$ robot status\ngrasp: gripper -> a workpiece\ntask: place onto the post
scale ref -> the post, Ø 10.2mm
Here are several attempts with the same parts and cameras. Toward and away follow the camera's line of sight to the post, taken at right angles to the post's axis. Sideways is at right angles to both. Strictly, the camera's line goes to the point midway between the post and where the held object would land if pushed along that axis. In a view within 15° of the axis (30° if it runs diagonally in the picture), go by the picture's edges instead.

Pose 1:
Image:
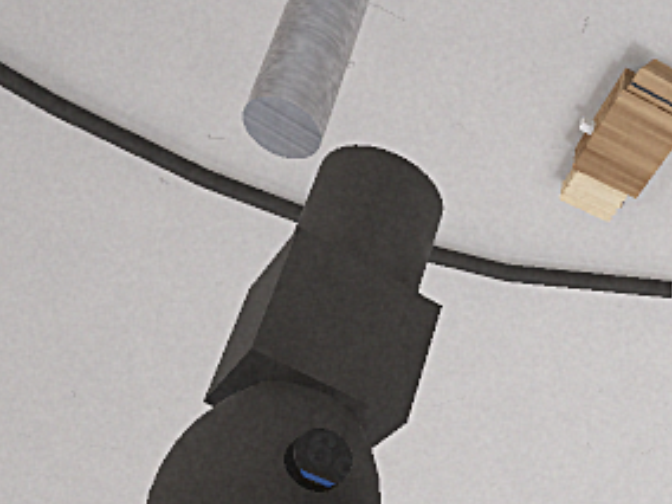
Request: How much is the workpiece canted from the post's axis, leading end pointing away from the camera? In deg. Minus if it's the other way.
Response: -4.9

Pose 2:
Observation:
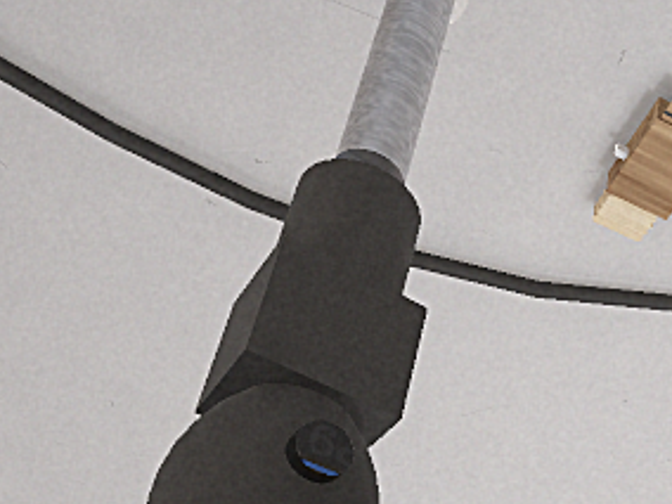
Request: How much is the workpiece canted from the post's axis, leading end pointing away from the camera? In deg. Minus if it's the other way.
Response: 0.0

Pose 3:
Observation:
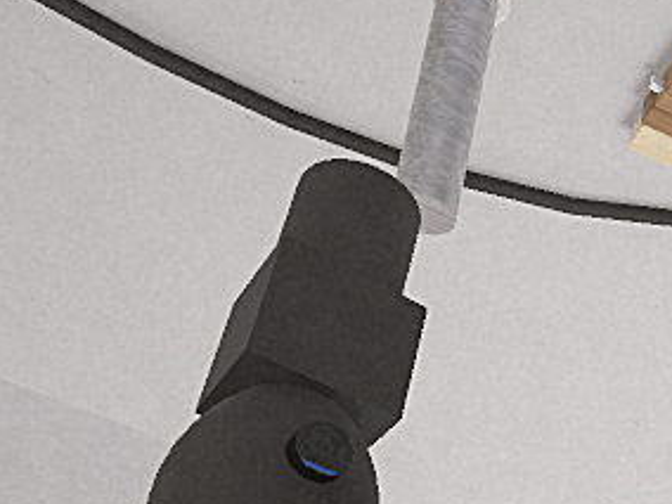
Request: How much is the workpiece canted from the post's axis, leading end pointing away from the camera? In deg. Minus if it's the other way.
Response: +9.8

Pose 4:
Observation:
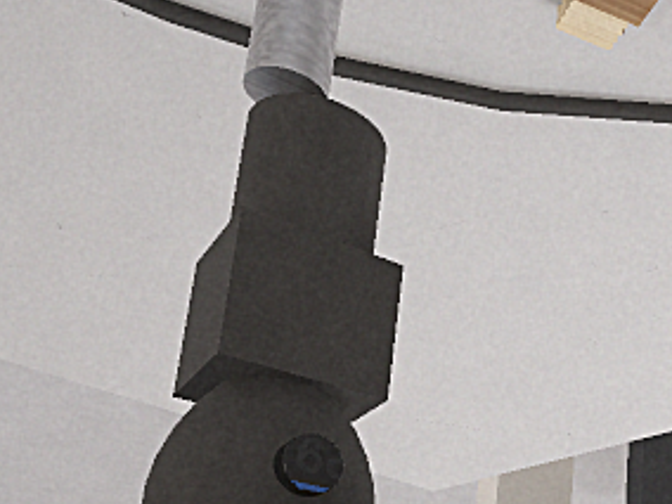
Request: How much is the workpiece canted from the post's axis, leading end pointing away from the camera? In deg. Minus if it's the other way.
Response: 0.0

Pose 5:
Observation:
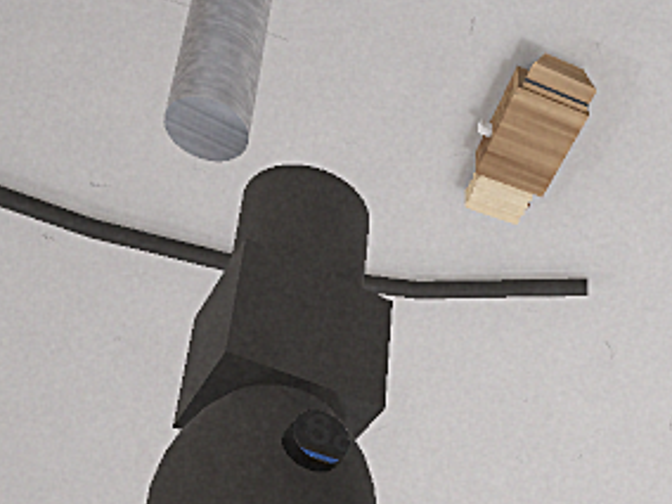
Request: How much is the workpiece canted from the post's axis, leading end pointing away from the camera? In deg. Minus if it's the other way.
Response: -0.4

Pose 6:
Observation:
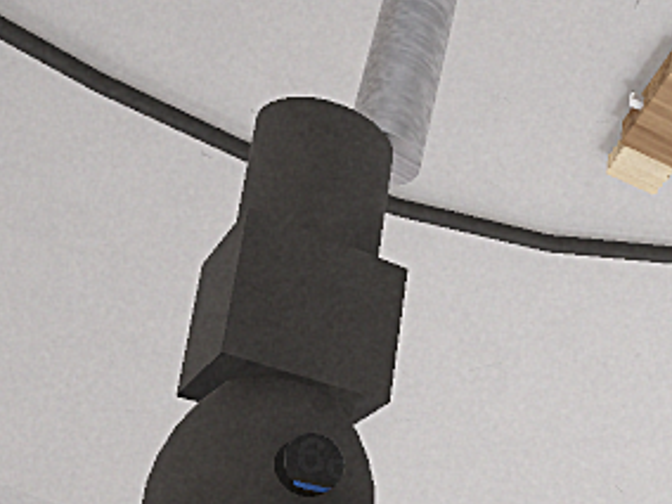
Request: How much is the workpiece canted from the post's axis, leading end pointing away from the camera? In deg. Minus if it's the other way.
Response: -8.4

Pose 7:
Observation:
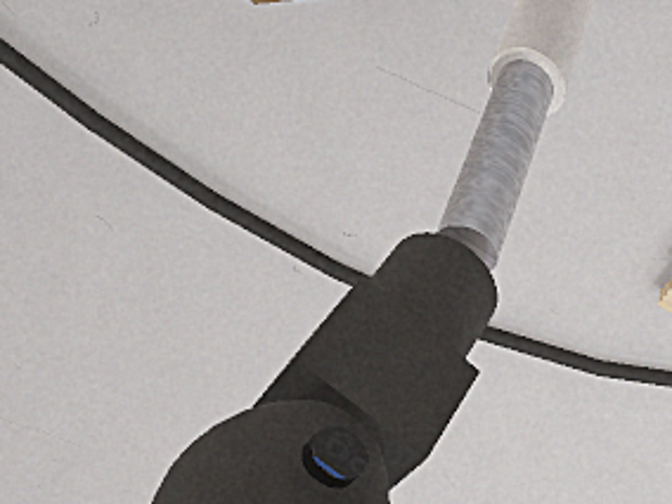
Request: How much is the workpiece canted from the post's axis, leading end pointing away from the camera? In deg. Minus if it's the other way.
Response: +4.8

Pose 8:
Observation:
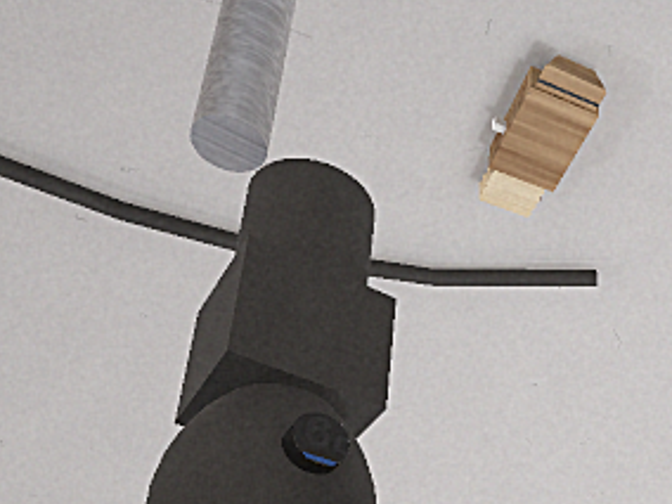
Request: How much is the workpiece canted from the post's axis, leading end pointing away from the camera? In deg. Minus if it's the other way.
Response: 0.0
